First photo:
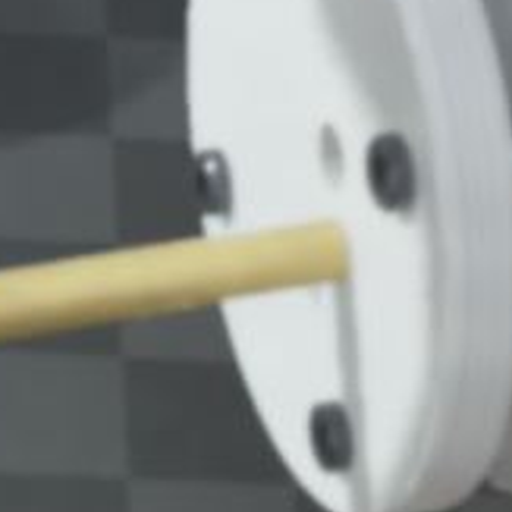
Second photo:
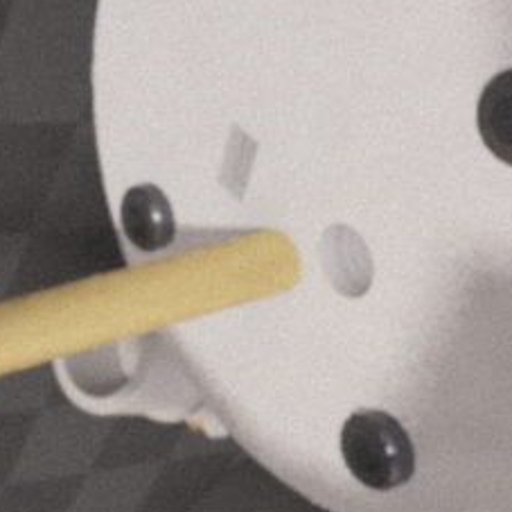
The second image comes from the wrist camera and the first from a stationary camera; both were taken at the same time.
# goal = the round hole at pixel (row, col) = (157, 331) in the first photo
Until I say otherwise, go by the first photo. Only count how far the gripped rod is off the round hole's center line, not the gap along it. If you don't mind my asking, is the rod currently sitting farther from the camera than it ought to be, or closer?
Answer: farther
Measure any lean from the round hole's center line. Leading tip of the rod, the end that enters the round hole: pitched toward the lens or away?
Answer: Toward the lens
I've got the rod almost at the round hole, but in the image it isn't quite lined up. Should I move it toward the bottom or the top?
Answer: top
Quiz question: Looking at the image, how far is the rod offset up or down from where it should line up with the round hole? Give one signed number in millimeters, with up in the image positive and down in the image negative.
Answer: -7.9 mm
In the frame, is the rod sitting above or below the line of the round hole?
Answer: Below
